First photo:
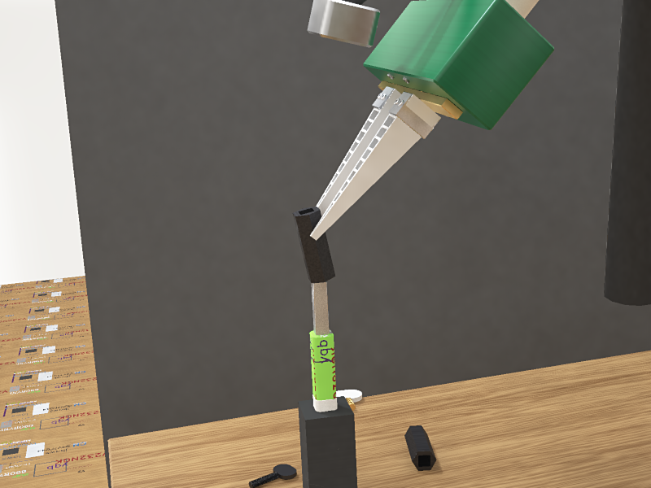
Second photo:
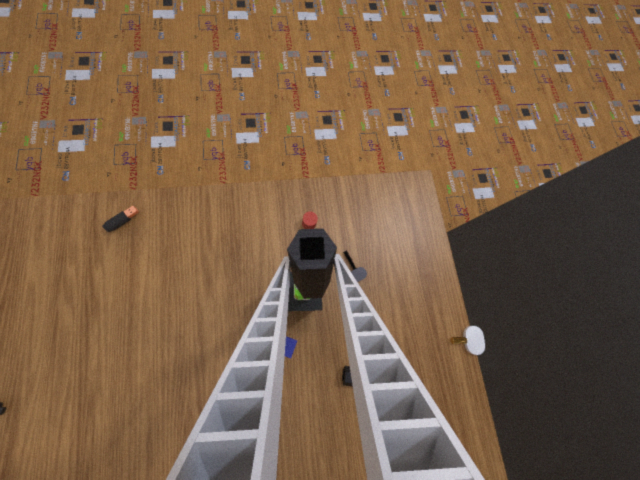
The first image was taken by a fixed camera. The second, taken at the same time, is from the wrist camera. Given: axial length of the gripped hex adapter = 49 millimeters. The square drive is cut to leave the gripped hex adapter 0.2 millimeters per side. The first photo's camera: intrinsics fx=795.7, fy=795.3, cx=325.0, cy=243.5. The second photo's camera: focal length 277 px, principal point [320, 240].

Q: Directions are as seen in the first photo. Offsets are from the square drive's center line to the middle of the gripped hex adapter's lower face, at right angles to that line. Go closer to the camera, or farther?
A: Closer.

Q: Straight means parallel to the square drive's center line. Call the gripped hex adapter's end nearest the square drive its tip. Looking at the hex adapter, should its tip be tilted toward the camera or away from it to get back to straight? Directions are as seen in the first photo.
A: toward

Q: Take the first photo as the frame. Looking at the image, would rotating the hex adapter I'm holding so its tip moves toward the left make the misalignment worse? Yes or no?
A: No

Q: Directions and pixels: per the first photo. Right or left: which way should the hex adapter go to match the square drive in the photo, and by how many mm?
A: Left, 2.3 mm
